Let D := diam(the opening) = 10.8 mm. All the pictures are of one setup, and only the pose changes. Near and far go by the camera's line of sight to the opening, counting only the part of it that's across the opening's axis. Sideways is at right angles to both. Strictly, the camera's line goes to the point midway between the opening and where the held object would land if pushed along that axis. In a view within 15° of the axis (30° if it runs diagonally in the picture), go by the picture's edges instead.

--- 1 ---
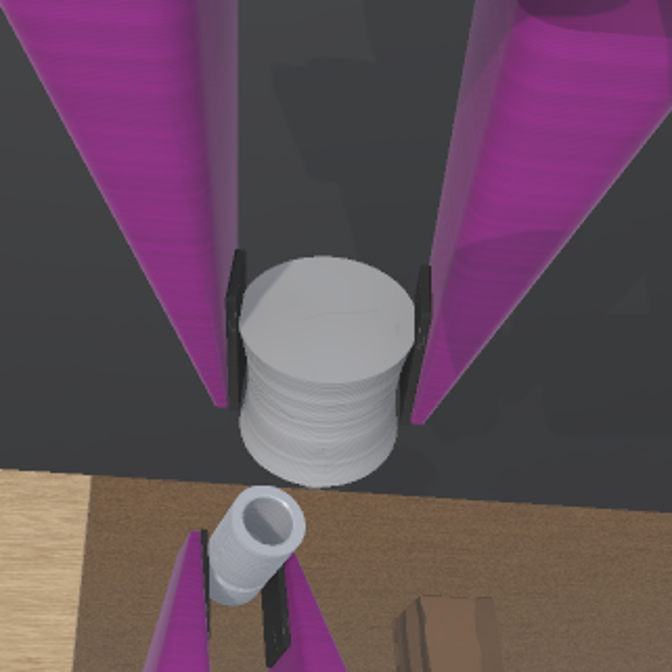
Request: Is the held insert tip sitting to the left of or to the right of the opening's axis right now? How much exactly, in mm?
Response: right, 1.7 mm
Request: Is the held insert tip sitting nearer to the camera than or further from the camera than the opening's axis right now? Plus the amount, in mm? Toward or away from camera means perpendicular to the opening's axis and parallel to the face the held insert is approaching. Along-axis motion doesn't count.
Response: further, 2.3 mm
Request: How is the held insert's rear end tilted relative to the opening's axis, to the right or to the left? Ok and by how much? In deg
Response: left, 19°
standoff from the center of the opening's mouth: 18.0 mm

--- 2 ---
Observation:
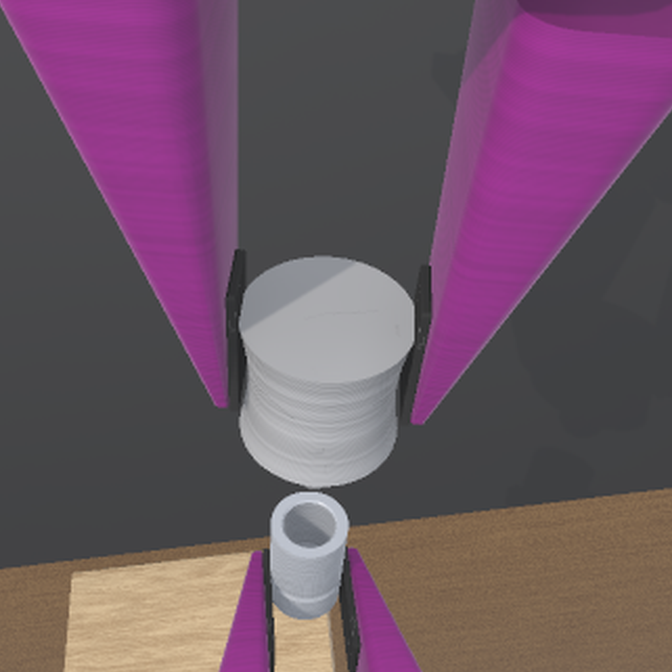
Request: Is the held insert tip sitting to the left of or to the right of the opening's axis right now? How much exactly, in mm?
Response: 0.0 mm
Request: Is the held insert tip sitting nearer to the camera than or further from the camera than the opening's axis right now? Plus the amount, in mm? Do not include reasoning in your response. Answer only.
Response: 0.0 mm
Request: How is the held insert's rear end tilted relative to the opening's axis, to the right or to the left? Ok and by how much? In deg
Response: 0°
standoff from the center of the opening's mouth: 16.9 mm

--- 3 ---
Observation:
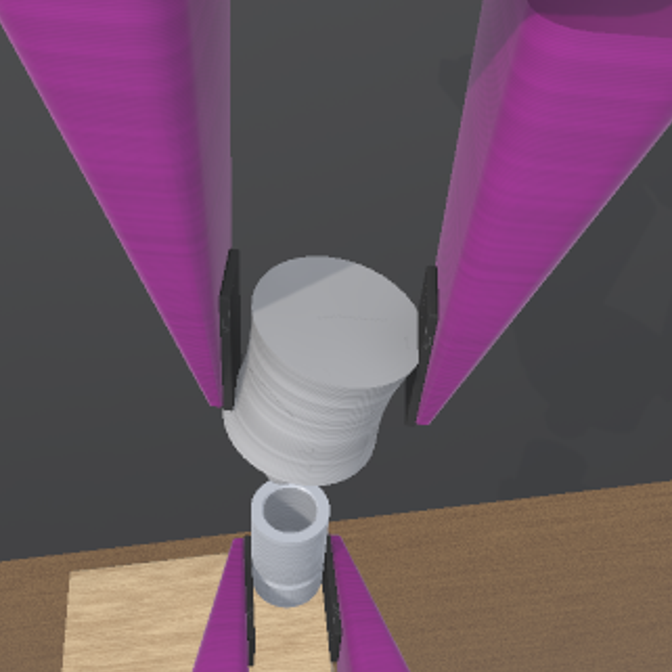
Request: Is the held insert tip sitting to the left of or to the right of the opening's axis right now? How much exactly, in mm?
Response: left, 2.2 mm
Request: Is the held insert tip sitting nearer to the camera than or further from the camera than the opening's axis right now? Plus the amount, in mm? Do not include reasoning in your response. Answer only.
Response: nearer, 0.1 mm
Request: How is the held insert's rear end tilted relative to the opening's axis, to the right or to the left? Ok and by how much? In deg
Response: right, 11°
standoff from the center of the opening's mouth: 12.8 mm
